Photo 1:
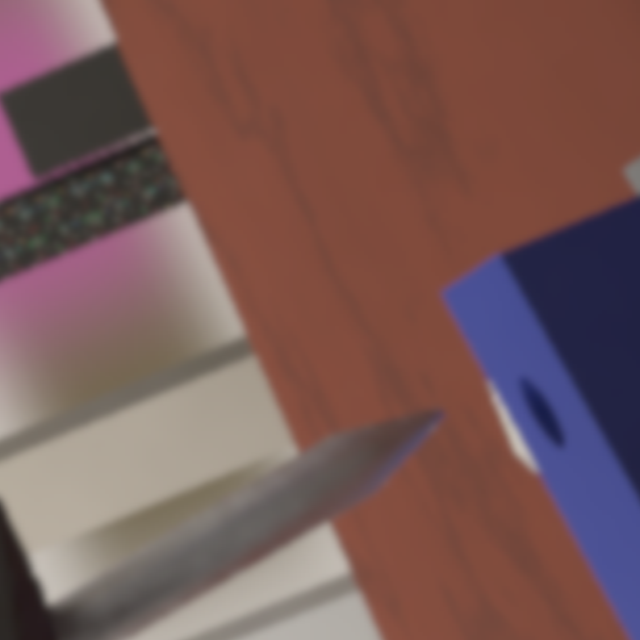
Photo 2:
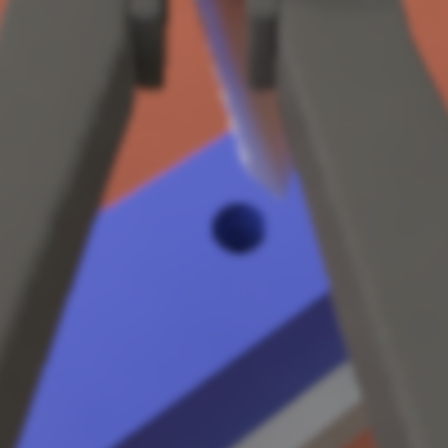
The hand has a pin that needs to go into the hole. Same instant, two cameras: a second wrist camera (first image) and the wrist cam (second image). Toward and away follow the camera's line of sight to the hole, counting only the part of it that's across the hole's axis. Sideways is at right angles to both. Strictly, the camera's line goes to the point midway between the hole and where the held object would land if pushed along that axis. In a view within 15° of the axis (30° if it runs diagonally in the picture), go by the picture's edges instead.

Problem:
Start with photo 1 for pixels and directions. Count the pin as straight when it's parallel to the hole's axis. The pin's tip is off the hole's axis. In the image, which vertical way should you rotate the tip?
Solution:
Down
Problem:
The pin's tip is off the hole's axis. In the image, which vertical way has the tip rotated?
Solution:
Up
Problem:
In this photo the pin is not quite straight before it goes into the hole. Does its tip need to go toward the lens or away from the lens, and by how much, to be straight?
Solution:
Away from the lens, 6°
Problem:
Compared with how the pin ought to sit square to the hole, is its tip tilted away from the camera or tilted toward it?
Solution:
Toward it
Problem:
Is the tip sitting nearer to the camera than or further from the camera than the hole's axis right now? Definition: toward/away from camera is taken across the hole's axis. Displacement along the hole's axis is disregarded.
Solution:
nearer
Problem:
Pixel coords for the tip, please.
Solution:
(442, 410)
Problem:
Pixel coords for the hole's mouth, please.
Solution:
(541, 412)
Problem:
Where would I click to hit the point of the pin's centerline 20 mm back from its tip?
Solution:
(237, 533)
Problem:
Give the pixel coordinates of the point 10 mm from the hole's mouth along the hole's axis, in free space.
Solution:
(431, 457)
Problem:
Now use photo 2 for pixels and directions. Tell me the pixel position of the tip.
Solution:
(282, 198)
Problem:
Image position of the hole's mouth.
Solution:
(238, 227)
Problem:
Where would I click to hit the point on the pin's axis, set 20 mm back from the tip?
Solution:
(251, 93)
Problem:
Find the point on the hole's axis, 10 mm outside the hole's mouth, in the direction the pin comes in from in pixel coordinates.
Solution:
(238, 179)
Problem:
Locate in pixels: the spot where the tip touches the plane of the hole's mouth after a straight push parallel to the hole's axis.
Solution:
(281, 236)
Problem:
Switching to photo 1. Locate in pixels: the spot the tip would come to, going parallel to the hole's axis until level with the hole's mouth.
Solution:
(533, 373)
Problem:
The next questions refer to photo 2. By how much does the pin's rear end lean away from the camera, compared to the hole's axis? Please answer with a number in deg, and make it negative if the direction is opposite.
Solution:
-1
